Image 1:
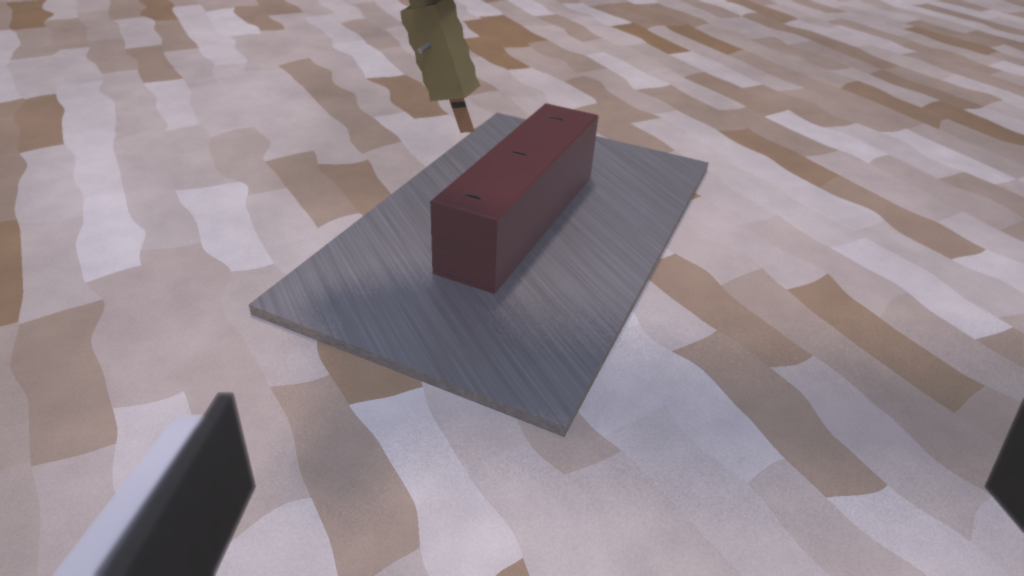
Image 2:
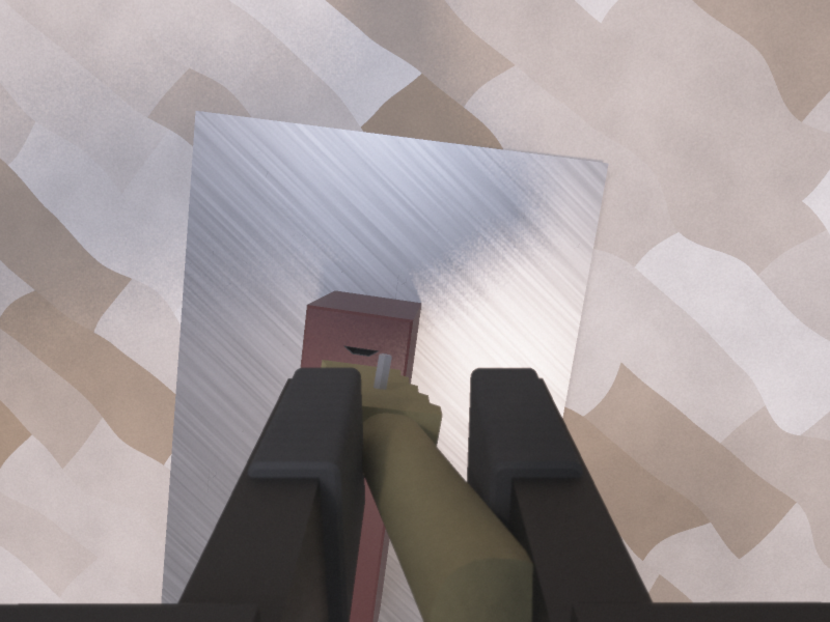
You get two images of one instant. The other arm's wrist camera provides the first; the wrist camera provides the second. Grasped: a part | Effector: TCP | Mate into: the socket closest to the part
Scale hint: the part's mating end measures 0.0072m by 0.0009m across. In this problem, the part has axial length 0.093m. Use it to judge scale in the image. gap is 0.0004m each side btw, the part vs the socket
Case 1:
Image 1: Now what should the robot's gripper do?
Swing the part's tail end 18 degrees to the right and 4 degrees toward the viewer, pivoting on its tip. Turn it 3 degrees anticlockwise, as seen from its tail end. Shift the part 1.9 mm to the right. Then guide it straight in.
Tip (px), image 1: (468, 131)
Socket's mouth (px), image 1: (472, 196)
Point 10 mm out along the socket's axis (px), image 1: (472, 174)
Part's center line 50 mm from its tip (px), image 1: (425, 3)
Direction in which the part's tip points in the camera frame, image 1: [0.27, 0.80, 0.54]
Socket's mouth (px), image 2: (361, 351)
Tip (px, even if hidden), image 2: (348, 375)
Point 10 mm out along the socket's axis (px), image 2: (354, 359)
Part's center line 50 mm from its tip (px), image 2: (388, 443)
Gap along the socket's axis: 28.9 mm
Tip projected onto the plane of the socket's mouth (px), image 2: (367, 350)
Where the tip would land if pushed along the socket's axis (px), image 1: (467, 195)
